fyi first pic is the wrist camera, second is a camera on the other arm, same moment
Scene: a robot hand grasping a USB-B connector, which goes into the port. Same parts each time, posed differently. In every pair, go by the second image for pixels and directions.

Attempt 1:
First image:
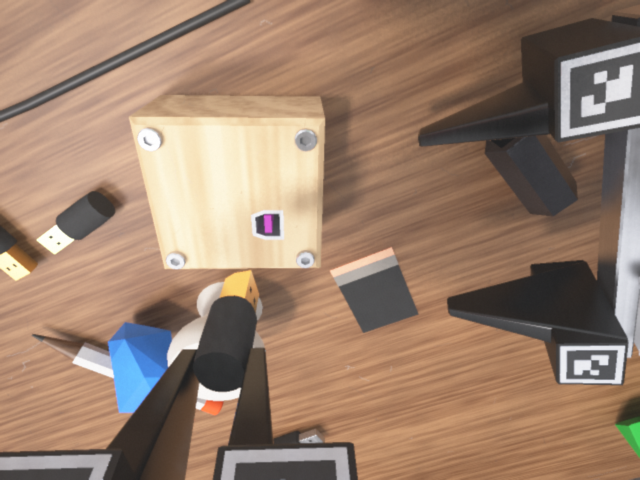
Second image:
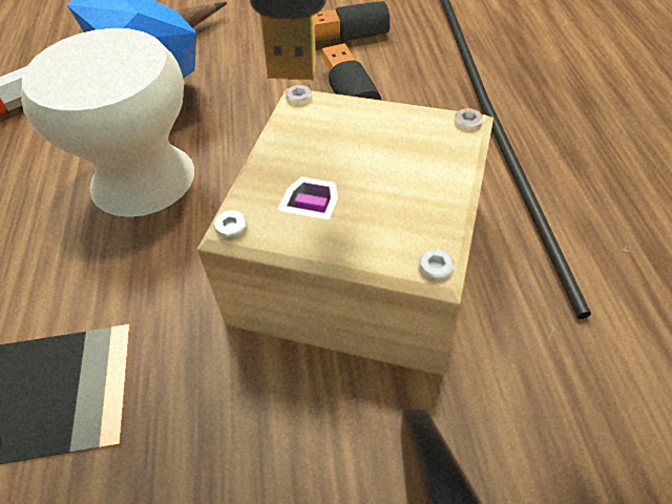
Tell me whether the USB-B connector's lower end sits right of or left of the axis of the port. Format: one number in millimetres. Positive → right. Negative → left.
-0.7
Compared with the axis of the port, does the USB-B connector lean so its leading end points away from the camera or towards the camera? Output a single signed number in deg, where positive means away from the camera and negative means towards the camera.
0
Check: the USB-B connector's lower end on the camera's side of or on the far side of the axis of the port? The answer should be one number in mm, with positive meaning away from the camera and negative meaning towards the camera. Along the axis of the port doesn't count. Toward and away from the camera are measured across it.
5.8
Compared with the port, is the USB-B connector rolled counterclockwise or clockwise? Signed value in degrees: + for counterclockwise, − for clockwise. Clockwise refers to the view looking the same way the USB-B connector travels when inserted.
12
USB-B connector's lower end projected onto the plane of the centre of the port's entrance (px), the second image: [305, 177]
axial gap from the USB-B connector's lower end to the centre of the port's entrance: 26.7 mm

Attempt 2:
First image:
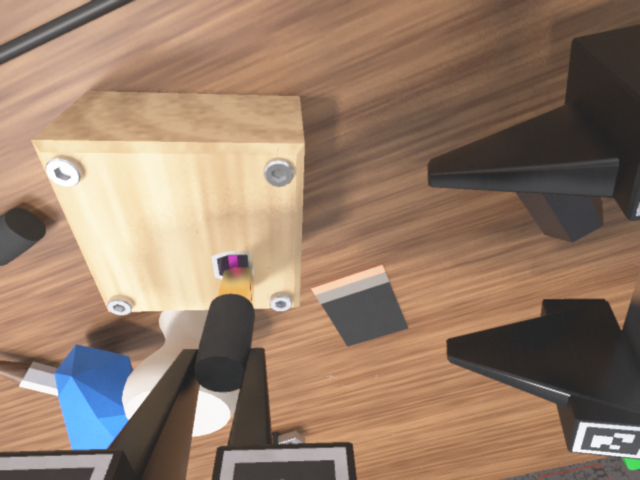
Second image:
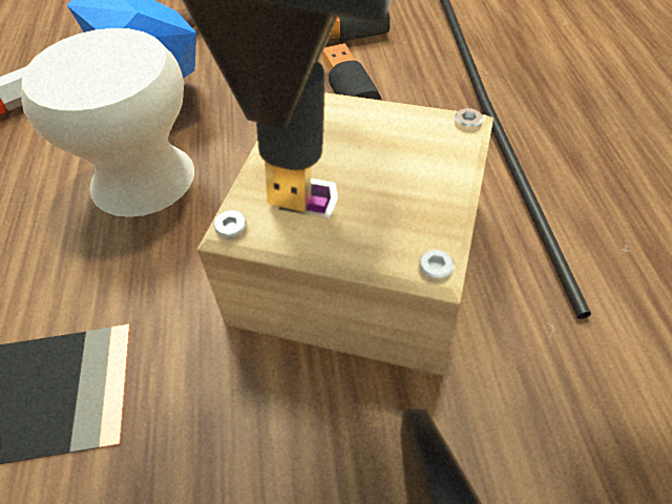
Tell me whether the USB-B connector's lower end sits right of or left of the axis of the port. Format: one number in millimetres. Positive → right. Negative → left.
-4.0
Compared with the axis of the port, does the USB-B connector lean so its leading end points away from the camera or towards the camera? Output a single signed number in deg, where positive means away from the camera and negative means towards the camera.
0
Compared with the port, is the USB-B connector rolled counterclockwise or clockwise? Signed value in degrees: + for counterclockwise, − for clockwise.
1
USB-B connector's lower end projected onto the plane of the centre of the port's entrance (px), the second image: [291, 198]
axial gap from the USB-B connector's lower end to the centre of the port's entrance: 0.5 mm

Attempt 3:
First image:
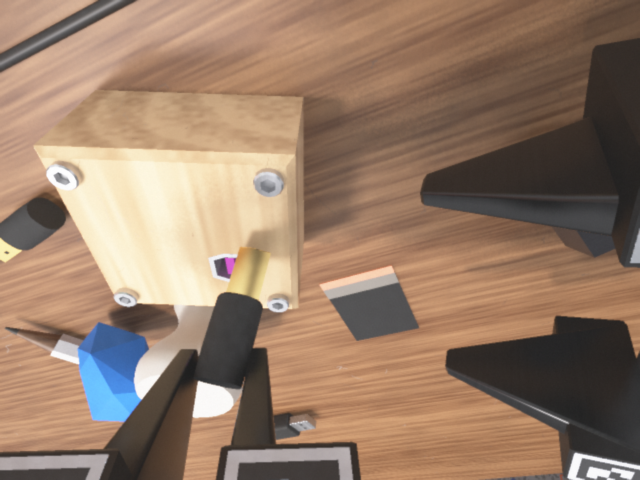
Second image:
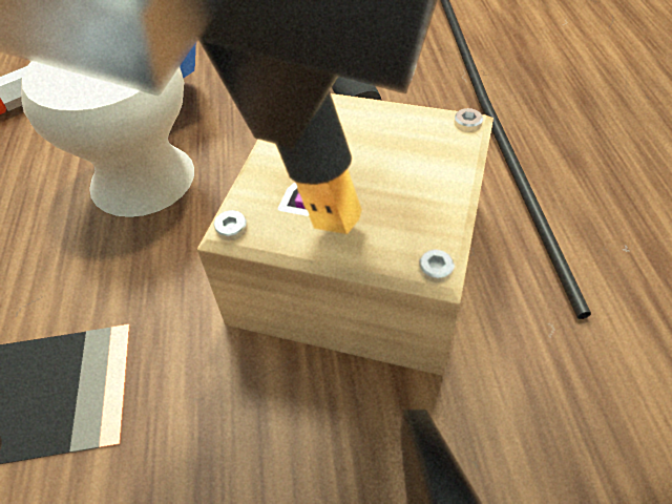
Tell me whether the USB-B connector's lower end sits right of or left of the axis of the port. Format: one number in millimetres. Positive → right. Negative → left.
5.6
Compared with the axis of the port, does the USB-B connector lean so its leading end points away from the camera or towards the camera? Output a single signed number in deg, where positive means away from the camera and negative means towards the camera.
-14
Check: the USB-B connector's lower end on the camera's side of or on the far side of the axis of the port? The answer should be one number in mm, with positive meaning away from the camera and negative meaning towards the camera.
-10.1
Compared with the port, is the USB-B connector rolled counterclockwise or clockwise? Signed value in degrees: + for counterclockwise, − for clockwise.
-16
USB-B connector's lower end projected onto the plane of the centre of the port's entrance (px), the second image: [341, 231]
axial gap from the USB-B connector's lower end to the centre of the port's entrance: 3.1 mm
